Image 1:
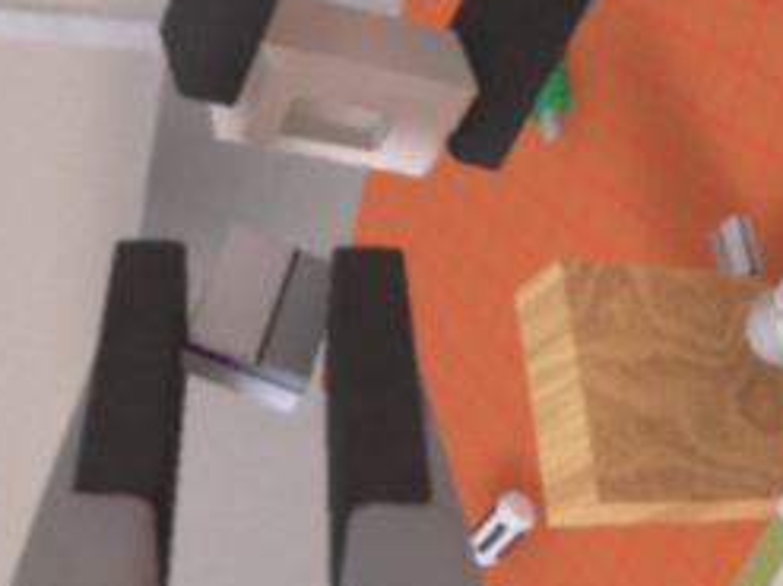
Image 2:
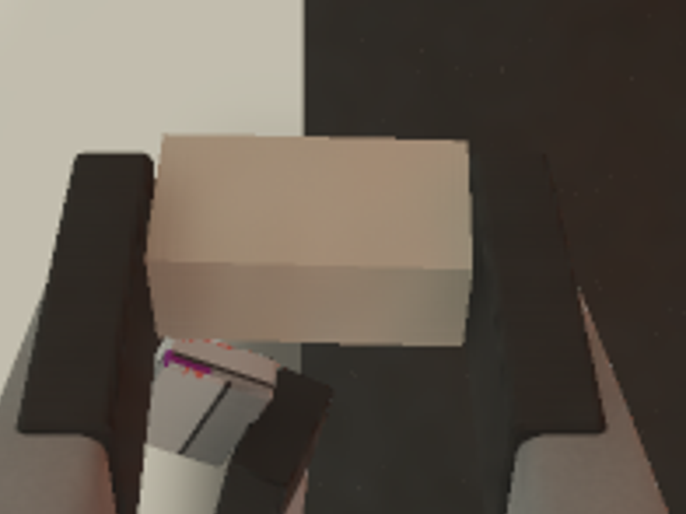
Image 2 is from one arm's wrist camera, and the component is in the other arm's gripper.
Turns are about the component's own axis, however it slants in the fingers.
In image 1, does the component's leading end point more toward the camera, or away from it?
away
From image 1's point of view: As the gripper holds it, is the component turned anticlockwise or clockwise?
clockwise
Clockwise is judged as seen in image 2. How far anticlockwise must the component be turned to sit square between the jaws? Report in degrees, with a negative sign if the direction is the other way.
-15
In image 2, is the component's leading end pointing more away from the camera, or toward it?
toward
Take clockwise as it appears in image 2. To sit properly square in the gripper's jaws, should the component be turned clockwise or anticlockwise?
clockwise
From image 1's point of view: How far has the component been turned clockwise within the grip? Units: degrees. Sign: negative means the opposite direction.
15
